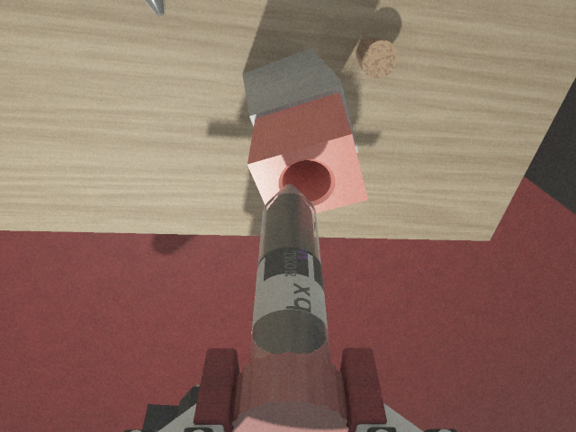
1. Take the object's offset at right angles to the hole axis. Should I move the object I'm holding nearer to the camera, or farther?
I should move it farther.

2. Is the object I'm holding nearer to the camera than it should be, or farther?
It's nearer than it should be.

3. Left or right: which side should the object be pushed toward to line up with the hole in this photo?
right

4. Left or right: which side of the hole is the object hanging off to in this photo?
left

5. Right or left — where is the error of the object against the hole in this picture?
Left
